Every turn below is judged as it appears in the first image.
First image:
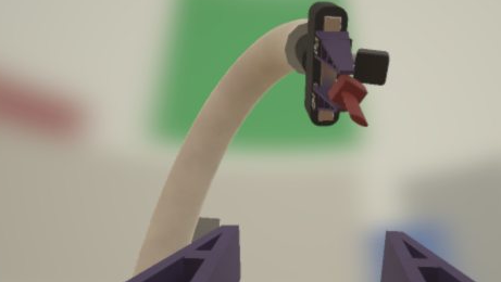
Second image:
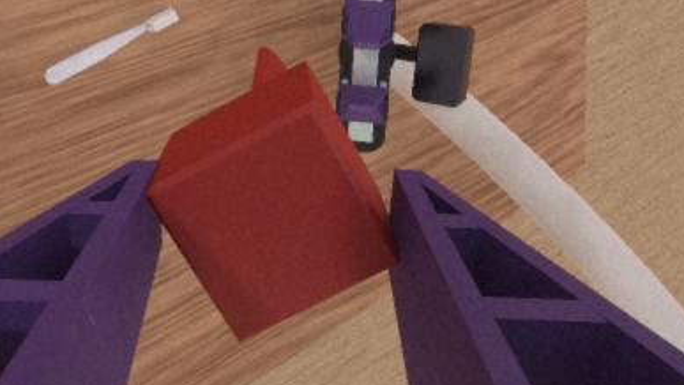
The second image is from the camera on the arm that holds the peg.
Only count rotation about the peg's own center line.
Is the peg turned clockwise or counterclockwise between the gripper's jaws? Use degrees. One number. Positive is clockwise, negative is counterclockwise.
+31
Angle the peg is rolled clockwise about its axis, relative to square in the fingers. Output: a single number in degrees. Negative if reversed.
+31
